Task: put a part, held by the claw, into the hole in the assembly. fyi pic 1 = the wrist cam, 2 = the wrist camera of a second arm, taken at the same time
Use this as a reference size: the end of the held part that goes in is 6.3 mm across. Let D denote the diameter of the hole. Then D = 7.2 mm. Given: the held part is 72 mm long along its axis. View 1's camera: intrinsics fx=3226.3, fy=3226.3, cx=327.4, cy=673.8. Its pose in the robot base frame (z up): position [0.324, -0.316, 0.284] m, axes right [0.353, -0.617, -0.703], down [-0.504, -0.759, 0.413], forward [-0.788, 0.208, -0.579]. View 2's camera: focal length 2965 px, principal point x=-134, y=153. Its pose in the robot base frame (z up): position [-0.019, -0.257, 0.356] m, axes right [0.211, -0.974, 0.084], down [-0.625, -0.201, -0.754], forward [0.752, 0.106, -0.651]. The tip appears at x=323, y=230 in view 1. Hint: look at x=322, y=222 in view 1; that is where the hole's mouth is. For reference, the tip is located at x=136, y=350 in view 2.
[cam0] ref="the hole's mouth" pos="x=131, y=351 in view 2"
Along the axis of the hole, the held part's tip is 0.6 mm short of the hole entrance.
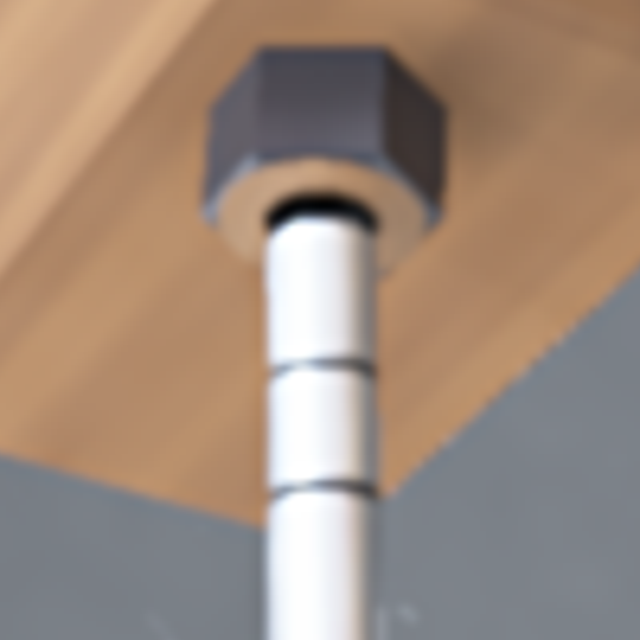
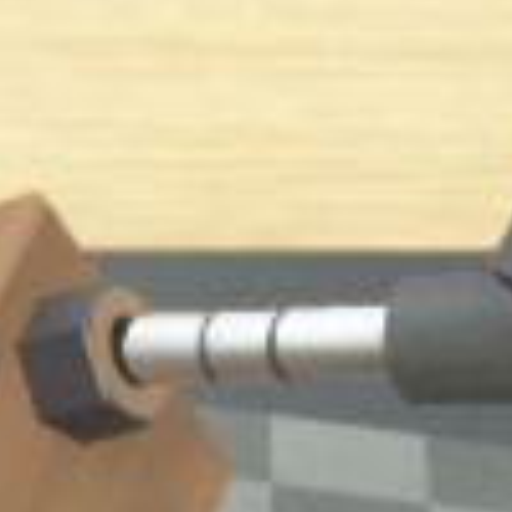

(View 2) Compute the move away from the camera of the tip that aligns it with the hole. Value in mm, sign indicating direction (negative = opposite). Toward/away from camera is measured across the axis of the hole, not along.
0

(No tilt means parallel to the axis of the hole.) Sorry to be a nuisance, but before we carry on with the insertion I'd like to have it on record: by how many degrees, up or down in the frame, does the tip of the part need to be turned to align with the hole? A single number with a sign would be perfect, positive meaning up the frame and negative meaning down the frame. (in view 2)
-12°

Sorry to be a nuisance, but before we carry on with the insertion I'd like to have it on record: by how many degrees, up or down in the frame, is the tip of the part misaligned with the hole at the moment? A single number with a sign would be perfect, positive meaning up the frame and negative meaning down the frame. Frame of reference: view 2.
+12°

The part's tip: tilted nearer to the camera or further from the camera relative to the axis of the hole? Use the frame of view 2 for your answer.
Further

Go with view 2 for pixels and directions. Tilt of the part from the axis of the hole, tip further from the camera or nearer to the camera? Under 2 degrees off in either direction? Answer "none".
Further

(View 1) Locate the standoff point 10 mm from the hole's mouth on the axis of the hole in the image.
x=313, y=365

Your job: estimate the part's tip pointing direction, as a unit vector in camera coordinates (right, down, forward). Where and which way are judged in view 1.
[-0.01, -0.97, 0.25]

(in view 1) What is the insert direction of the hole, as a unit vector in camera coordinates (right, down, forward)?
[0.05, -0.90, 0.44]

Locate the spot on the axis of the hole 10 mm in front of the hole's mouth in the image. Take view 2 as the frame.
x=218, y=326

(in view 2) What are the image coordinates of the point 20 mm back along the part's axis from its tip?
x=318, y=344

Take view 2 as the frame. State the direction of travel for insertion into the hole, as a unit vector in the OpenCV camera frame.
[-0.75, 0.27, 0.60]

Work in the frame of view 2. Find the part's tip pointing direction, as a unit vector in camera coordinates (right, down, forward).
[-0.76, 0.07, 0.65]

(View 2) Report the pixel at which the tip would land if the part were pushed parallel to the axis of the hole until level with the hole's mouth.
x=131, y=351

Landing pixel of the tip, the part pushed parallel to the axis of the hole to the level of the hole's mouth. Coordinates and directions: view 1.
x=323, y=222
